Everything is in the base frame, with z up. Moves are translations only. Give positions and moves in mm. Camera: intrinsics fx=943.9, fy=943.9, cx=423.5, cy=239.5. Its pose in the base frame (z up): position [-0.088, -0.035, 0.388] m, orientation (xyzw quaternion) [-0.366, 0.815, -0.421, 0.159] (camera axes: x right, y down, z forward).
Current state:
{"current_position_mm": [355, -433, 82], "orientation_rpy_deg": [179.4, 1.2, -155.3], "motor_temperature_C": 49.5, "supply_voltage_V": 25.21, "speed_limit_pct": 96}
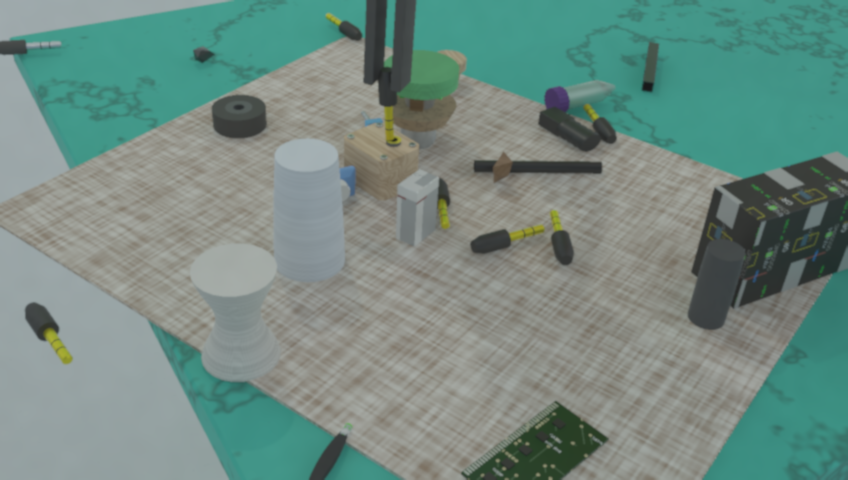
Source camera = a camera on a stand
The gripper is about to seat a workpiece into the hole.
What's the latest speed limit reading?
96%

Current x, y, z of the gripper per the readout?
[355, -433, 82]
